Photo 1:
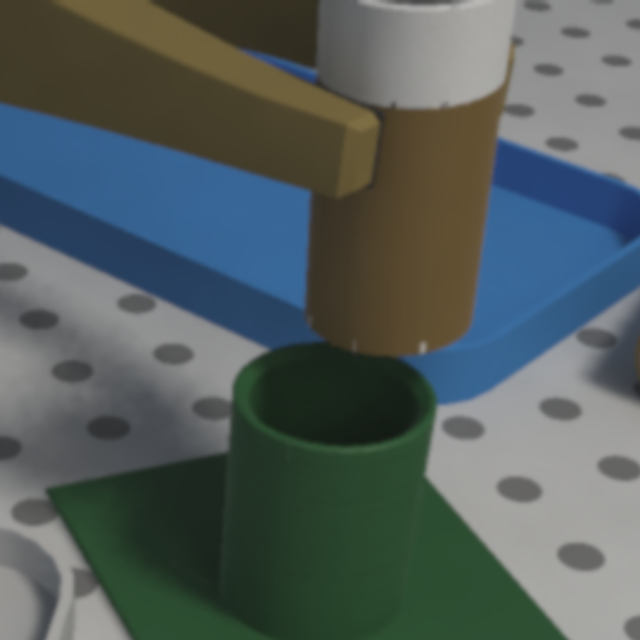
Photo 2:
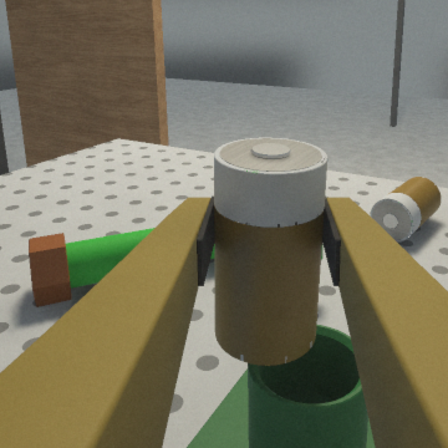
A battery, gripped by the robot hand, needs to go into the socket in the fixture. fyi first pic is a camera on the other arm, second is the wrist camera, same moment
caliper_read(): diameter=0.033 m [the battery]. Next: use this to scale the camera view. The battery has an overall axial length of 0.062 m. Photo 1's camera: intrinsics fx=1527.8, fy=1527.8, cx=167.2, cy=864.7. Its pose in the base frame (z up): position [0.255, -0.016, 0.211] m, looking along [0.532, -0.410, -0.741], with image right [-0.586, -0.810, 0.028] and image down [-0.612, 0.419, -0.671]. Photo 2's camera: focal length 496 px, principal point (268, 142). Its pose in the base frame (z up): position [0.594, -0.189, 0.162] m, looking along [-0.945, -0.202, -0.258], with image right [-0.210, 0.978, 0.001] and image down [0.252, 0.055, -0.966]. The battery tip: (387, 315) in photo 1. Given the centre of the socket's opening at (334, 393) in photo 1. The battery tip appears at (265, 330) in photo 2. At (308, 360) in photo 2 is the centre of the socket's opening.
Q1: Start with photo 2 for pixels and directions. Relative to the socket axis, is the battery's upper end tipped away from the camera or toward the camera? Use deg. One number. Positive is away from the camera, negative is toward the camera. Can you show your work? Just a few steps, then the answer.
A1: Tip at (265, 330)
50 mm back along its center line: (269, 188)
If it were straight, that would be at (265, 185)
The difference has a component of 2.2 px toward the camera
At about 1.16 px/mm, that's 2.2 / 1.16 = 1.9 mm
Its upper end leans asin(1.9 / 50) = 2° that way, so its tip points away from the camera
Answer: -2

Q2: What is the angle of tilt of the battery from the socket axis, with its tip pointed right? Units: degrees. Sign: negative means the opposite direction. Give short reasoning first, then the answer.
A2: Tip at (265, 330)
50 mm back along its center line: (269, 188)
If it were straight, that would be at (265, 185)
The difference has a component of 4.8 px right
At about 3.34 px/mm, that's 4.8 / 3.34 = 1.4 mm
Its upper end leans asin(1.4 / 50) = 2° that way, so its tip points left
Answer: -2

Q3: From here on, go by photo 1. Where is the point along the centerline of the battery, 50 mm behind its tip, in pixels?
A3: (412, 43)

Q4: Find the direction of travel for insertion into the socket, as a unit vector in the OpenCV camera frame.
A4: [-0.03, 0.67, 0.74]

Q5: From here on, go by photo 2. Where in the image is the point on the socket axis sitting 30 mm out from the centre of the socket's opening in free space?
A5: (311, 279)

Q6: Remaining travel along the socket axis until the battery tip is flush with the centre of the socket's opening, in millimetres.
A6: 11.1 mm

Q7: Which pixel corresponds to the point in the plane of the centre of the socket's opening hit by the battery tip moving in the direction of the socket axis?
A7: (265, 359)

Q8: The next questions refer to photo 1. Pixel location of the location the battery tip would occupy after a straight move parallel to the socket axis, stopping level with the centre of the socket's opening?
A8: (380, 366)
